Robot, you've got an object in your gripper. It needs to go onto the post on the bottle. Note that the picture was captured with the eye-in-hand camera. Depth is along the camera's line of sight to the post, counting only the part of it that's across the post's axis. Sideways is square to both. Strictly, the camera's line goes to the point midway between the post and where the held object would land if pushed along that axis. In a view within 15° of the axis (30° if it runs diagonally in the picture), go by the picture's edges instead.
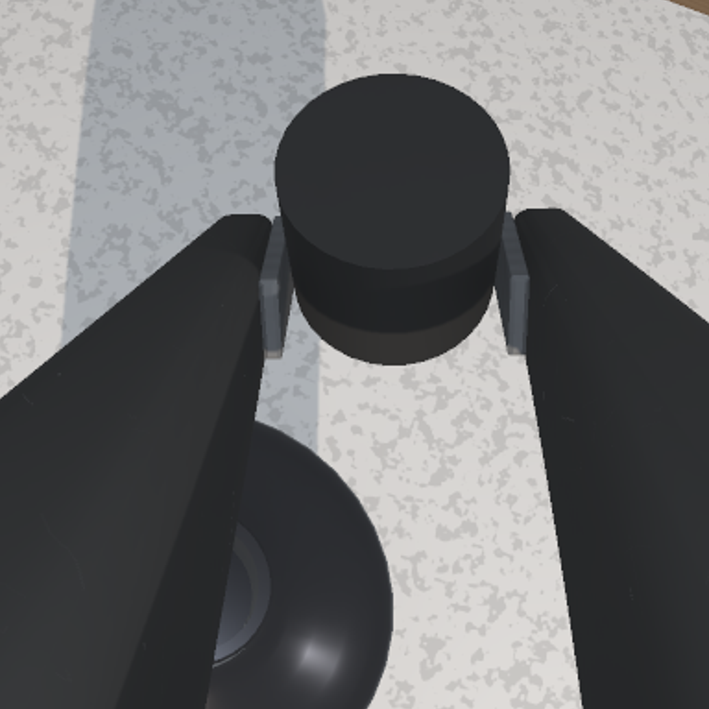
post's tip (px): [188, 584]
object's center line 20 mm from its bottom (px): [392, 171]
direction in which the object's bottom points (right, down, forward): [0.10, 0.58, 0.81]
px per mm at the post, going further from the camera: 9.2
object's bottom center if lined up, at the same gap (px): [190, 572]
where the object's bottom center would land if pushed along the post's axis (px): [377, 307]
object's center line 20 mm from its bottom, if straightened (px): [436, 187]
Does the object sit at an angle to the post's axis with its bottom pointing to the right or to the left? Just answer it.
right
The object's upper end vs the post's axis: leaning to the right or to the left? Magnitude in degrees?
left, 13°
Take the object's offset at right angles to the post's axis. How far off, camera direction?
38 mm too far from the camera.
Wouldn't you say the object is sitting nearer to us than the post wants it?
No
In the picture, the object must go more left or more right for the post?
More left
